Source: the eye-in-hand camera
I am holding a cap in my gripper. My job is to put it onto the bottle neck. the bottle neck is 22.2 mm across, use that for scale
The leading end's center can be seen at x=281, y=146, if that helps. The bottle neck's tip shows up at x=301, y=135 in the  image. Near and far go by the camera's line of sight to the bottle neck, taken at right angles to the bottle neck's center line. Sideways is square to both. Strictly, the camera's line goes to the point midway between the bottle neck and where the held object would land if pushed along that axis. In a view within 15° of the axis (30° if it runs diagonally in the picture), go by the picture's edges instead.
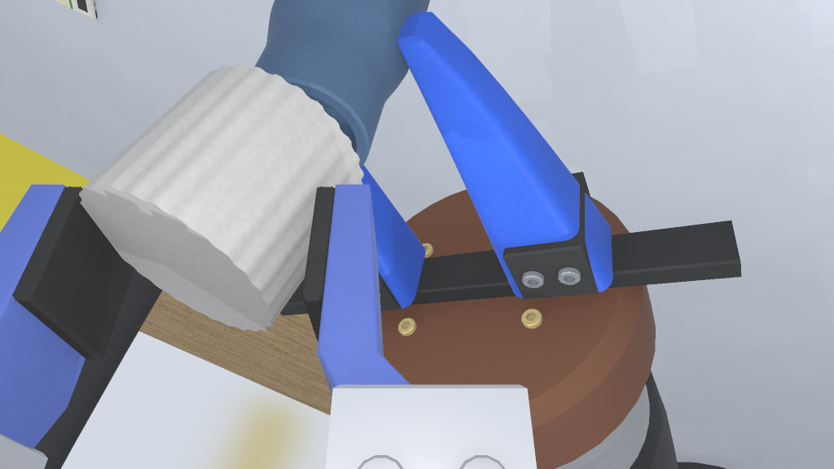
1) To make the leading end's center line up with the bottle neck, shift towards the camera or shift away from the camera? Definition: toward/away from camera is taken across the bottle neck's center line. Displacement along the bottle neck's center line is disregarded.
Away
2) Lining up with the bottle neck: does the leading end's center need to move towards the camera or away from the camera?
Away
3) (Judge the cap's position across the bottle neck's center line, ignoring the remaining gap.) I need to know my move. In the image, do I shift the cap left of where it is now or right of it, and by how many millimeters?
Right of it, 2.0 mm
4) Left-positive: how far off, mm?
2.0 mm
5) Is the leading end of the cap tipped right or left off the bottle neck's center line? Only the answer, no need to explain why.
Right
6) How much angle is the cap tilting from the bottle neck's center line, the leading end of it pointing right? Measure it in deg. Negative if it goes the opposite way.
14
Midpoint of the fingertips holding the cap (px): x=219, y=225
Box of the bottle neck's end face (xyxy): [236, 81, 366, 180]
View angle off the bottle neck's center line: 49 degrees
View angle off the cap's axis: 58 degrees
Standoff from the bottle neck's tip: 8.0 mm
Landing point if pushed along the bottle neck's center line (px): x=298, y=109
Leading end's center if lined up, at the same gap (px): x=285, y=171
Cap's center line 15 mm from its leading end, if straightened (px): x=244, y=228
